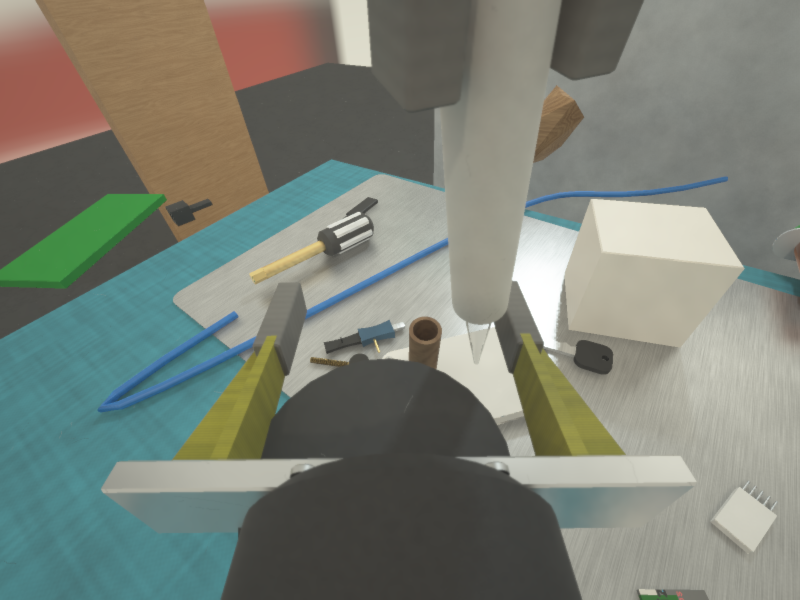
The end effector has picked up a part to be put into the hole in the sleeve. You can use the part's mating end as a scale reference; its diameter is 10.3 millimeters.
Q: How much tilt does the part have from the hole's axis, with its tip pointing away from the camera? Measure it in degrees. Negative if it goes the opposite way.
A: 5
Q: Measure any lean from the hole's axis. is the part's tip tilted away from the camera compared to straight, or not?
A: yes
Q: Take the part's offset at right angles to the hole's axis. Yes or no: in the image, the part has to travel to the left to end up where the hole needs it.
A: Yes
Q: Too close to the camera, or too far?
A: Too close.
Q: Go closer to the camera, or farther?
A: Farther.
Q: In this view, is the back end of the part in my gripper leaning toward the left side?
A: Yes
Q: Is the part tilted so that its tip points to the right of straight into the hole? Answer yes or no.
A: yes
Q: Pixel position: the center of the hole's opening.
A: [425, 330]
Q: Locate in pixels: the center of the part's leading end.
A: [476, 362]
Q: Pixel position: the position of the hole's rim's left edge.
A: [413, 327]
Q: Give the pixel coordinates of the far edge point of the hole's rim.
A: [427, 319]
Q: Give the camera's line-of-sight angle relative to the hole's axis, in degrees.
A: 33°
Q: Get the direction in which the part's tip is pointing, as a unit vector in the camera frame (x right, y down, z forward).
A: [0.16, 0.56, 0.82]
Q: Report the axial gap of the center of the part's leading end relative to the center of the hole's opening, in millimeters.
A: 4.8 mm
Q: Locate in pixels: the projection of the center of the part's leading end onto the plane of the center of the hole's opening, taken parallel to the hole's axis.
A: [474, 367]
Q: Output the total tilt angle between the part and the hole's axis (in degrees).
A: 9°
